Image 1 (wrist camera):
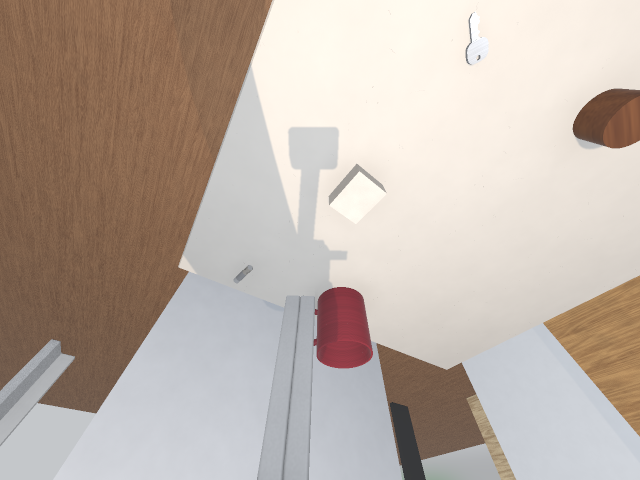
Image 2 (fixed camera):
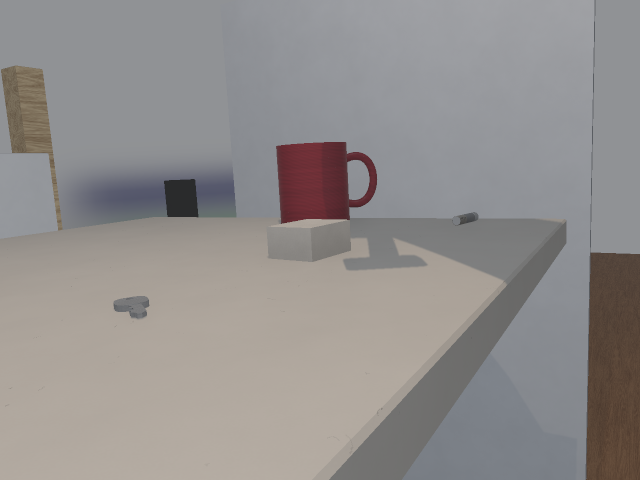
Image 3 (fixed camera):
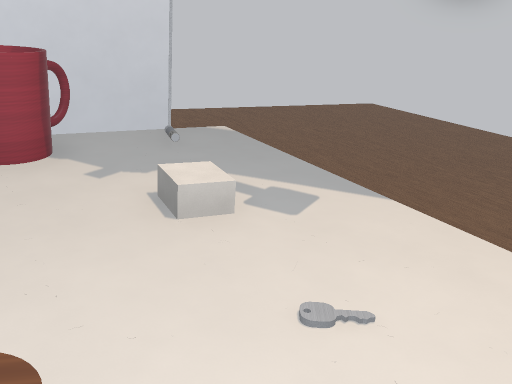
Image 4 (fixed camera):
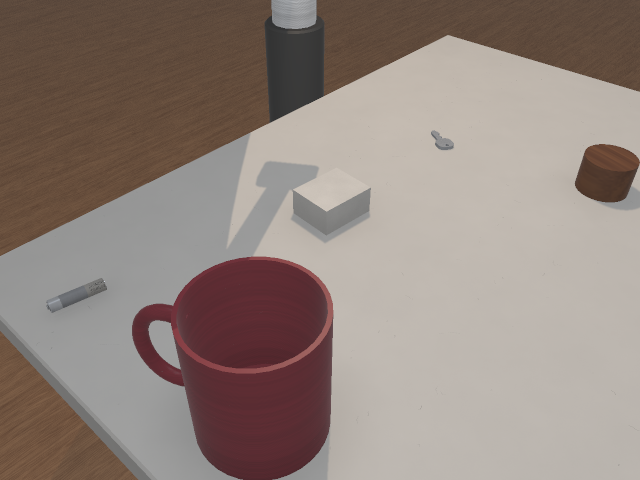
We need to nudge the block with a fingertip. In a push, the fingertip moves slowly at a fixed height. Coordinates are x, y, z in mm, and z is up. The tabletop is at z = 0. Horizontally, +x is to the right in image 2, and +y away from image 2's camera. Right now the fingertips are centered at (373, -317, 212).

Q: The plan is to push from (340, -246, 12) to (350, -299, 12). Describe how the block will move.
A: It slides, and turns clockwise by about 35° (seen from above).
